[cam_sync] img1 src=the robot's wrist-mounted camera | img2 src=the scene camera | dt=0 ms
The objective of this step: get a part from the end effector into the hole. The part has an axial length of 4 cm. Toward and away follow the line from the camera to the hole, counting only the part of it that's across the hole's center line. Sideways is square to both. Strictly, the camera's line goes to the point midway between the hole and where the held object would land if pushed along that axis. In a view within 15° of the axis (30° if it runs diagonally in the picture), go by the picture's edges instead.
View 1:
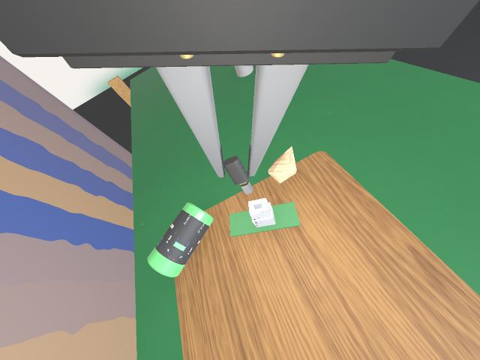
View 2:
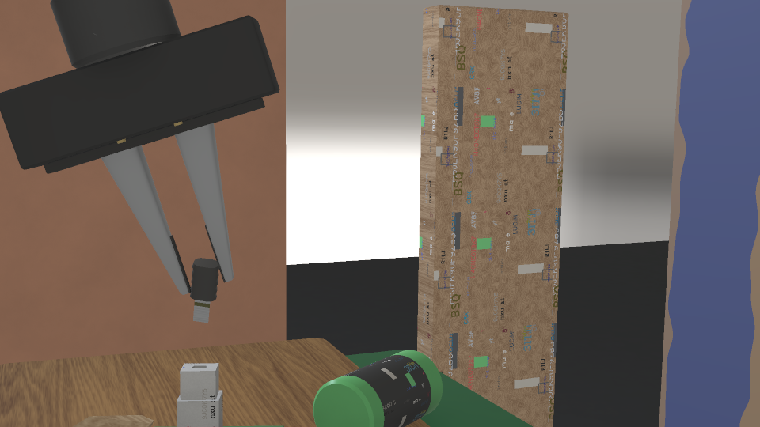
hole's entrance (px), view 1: (258, 206)
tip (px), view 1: (249, 192)
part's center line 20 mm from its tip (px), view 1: (240, 177)
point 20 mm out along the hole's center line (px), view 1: (253, 199)
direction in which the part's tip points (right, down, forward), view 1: [0.43, 0.72, 0.55]
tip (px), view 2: (201, 319)
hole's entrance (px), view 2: (199, 367)
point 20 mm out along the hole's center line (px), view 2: (199, 335)
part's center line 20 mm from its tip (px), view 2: (203, 291)
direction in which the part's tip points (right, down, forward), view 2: [-0.16, 0.88, 0.44]
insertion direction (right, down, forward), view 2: [-0.01, 0.99, 0.13]
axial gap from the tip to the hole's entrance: 31 mm
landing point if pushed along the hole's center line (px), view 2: (202, 368)
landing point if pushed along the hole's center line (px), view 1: (256, 203)
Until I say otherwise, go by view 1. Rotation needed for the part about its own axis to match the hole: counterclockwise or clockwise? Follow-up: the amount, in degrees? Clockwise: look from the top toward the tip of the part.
Unclear from this view: probably between 12° clockwise and 19° counterclockwise. I'd look again from closer, or from another side.
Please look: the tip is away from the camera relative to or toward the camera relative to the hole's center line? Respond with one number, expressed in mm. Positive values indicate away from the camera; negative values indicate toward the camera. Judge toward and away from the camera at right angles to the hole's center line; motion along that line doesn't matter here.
4
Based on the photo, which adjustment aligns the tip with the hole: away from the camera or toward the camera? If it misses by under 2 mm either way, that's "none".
toward
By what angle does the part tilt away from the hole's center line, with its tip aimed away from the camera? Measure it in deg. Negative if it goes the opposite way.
-21
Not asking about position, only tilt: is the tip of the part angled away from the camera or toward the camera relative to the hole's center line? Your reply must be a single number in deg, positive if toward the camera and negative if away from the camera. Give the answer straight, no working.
21
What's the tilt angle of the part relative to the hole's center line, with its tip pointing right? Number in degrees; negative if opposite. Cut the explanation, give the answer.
0
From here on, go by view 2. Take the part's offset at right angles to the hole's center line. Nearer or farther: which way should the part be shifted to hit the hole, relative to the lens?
Farther
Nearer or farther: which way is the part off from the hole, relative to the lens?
Nearer
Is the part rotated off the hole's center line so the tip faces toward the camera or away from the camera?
away
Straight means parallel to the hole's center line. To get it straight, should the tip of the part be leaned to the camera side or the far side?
Lean it 20° to the camera side.
